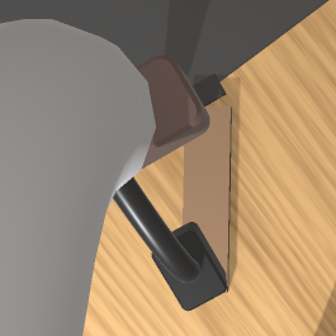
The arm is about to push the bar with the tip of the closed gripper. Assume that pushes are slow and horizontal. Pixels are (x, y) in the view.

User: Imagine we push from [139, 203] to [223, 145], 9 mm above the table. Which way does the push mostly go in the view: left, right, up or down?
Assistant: right

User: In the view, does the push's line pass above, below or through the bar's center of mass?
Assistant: Above it

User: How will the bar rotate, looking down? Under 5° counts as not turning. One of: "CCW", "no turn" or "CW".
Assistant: CW
